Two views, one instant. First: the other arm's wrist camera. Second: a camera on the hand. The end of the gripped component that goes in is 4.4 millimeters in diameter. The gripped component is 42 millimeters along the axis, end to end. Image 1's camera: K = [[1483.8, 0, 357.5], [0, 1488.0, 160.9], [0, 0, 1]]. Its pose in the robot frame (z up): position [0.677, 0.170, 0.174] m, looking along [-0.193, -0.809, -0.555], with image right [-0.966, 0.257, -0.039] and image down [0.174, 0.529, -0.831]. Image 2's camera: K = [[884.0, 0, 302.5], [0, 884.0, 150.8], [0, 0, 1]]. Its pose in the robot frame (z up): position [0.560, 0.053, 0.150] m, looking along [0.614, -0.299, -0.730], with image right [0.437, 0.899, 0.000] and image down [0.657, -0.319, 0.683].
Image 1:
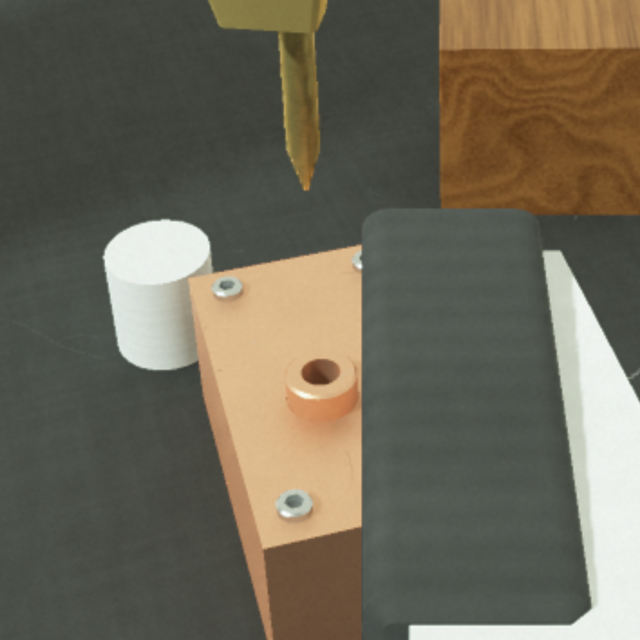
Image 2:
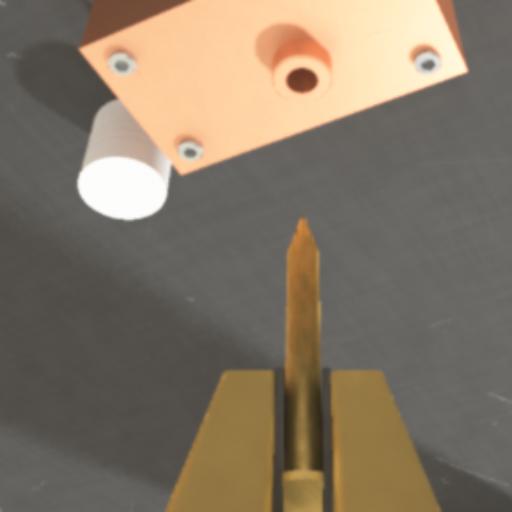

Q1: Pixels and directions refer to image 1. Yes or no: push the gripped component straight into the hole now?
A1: Yes. It's lined up and straight, so push it straight in.
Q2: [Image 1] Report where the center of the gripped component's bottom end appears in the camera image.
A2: [306, 189]
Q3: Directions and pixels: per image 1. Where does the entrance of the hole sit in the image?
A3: [320, 372]
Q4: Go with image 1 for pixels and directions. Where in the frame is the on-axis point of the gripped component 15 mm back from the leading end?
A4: [300, 91]
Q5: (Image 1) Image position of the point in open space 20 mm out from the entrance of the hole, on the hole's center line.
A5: [313, 261]
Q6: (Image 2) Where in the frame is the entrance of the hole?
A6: [302, 80]
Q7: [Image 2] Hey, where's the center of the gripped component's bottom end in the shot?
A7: [303, 218]
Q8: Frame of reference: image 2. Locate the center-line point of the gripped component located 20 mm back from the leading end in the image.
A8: [303, 332]
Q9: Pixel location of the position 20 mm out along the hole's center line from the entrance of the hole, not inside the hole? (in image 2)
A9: [301, 160]
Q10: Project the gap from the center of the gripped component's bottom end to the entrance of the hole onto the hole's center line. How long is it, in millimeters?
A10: 32 mm
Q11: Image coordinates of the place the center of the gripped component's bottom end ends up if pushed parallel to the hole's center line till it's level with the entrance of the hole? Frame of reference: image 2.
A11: [303, 81]
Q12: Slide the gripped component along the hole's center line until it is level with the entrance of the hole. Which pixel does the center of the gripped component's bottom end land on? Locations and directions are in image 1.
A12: [319, 372]
